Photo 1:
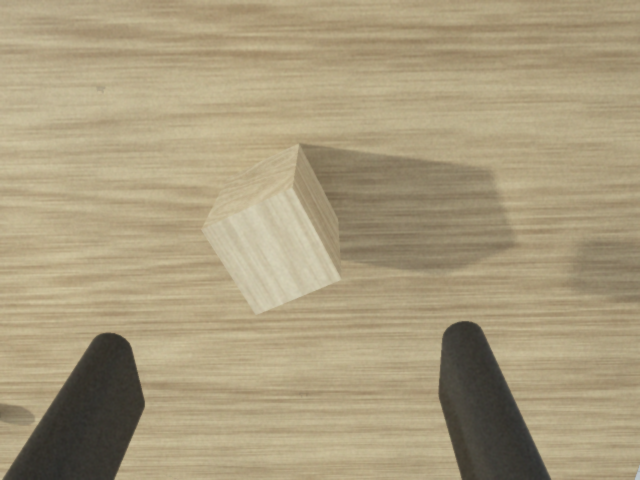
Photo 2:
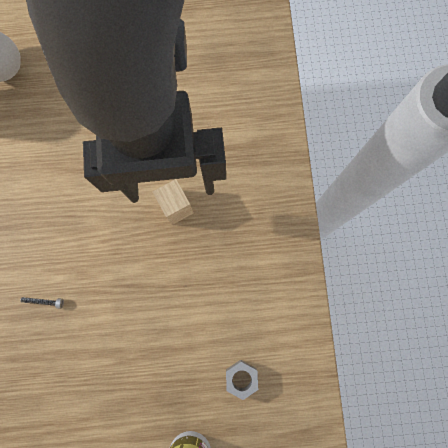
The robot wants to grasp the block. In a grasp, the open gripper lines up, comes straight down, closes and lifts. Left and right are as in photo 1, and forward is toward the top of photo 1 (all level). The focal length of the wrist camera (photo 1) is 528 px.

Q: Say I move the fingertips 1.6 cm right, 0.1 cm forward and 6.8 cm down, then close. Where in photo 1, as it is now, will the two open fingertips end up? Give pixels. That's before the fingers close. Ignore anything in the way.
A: [255, 230] and [447, 223]

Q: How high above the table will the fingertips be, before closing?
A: 2.1 cm

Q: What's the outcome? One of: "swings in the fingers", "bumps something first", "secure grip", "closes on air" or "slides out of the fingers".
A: bumps something first

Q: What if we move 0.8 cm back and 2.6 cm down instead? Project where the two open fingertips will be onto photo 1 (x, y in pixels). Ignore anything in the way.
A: [176, 329] and [415, 321]

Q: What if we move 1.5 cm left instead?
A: [69, 371] and [366, 362]
